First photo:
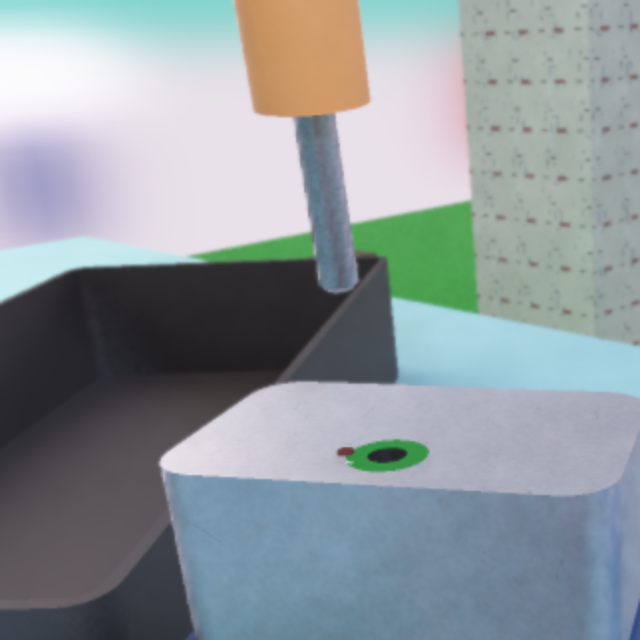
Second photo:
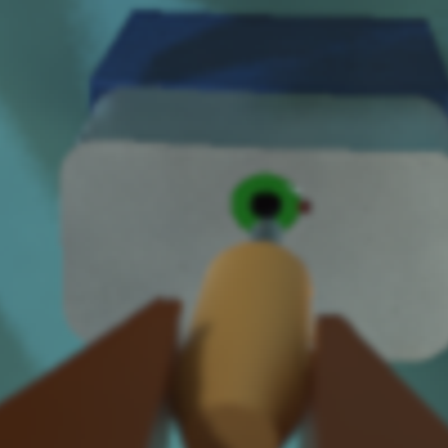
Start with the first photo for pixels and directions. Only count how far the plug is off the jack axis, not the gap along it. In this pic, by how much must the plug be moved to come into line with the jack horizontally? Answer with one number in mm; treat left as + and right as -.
-3.1 mm
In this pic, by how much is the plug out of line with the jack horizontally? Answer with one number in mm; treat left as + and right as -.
+3.1 mm
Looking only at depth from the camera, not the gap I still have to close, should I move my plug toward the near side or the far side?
Toward the far side.
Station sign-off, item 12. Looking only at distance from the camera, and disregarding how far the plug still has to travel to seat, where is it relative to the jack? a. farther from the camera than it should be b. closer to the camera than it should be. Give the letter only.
b
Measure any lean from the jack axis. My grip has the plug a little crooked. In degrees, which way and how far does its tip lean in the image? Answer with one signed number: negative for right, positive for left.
-2°
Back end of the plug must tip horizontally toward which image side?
Right
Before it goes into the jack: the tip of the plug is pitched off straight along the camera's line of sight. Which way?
Away from the lens
